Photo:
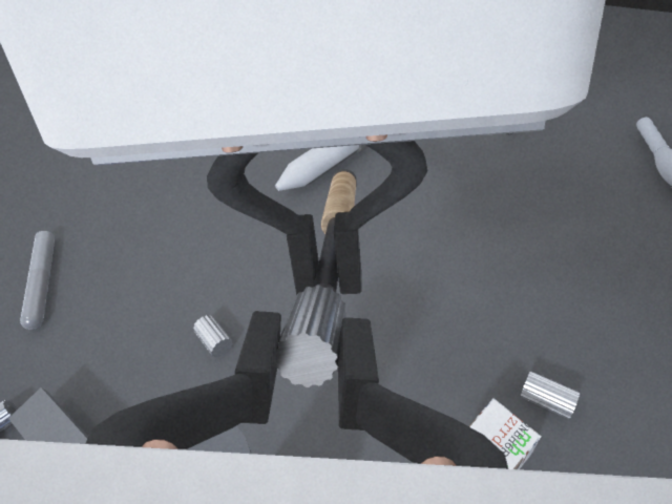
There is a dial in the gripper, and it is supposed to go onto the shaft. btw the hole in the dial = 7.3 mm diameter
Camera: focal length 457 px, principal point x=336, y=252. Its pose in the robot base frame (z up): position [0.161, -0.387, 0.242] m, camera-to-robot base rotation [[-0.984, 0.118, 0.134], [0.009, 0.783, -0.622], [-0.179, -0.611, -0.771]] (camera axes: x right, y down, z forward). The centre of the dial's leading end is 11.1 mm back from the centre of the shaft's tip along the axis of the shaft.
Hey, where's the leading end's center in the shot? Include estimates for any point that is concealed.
x=319, y=309
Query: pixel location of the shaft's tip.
x=324, y=293
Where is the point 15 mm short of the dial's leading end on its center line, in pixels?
x=311, y=340
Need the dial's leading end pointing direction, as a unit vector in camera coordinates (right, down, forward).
[0.11, -0.38, 0.92]
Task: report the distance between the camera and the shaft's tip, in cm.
13.4 cm
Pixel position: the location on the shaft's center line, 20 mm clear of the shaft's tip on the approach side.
x=316, y=334
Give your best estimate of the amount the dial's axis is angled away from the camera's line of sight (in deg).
31
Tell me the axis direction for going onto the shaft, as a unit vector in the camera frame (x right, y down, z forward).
[0.07, -0.44, 0.90]
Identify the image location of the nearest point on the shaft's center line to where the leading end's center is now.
x=320, y=315
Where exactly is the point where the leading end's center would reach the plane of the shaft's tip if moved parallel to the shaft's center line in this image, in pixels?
x=323, y=288
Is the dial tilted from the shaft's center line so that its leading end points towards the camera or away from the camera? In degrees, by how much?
3° away
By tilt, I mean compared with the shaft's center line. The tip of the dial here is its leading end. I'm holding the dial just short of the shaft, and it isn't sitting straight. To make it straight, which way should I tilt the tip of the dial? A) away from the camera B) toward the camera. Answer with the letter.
B
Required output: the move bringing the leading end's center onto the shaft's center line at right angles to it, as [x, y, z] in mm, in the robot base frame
[0.2, 0.8, -1.7]
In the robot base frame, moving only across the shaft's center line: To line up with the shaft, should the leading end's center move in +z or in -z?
-z
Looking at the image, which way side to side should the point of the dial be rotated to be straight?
Left
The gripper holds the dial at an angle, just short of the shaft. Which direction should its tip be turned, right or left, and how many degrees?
Left, 3 degrees
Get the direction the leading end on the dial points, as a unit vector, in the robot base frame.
[-0.03, -0.87, -0.50]
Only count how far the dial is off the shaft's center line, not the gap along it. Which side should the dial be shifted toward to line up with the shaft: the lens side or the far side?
the far side
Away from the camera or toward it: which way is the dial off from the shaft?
toward
